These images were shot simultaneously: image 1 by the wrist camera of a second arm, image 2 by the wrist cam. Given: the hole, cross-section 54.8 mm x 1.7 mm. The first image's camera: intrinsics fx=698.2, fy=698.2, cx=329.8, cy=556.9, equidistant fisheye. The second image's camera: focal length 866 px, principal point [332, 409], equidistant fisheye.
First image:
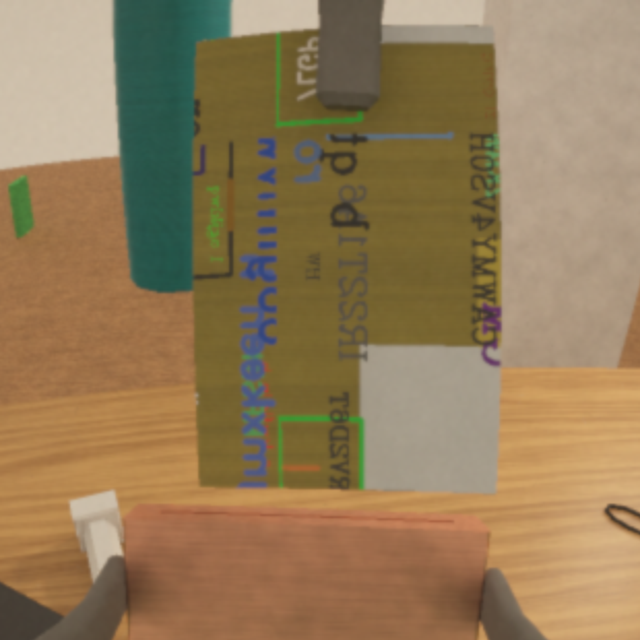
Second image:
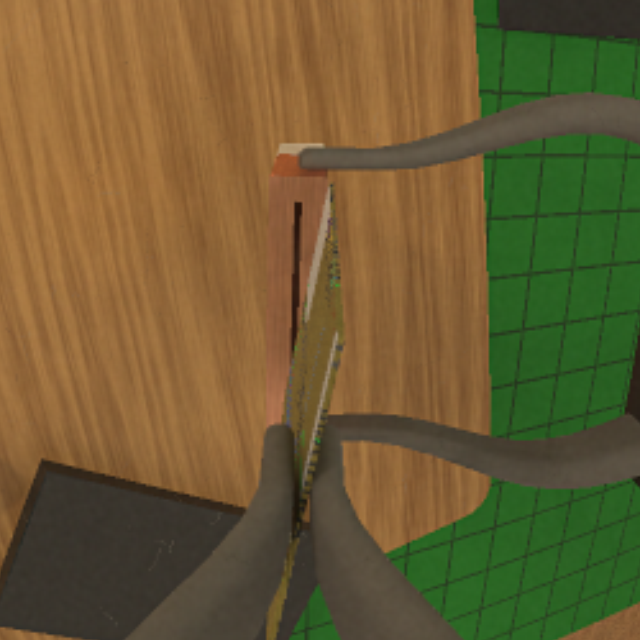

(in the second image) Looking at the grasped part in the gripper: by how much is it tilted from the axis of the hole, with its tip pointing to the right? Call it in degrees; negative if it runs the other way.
0

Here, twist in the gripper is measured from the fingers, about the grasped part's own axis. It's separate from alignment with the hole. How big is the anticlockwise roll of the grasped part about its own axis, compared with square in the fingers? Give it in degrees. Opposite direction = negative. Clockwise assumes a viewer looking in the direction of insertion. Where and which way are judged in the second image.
-9

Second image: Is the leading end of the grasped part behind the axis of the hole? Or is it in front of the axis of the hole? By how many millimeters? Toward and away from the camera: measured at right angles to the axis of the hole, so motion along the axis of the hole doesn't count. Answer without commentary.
7 mm in front

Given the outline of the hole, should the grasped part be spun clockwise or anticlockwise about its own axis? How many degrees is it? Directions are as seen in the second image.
9 deg anticlockwise

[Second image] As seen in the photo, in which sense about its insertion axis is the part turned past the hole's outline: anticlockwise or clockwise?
clockwise

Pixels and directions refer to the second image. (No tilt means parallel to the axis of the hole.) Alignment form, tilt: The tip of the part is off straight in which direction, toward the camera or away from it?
The tip is off straight by 3° toward the camera.

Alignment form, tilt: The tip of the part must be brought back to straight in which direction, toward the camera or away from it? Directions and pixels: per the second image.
The tip must be brought back 3° away from the camera.
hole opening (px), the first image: [306, 516]
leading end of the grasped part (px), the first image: [344, 489]
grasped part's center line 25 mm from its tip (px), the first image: [343, 348]
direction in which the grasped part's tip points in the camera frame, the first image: [0.01, 0.96, 0.28]
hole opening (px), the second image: [295, 317]
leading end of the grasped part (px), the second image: [306, 298]
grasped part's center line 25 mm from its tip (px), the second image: [305, 342]
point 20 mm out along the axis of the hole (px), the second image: [292, 348]
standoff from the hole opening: 6 mm
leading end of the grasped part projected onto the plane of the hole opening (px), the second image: [307, 291]
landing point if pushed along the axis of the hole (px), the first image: [342, 520]

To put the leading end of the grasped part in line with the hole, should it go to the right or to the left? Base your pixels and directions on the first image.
left

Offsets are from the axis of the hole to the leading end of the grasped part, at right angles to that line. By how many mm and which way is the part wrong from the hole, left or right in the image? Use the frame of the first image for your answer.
7 mm right
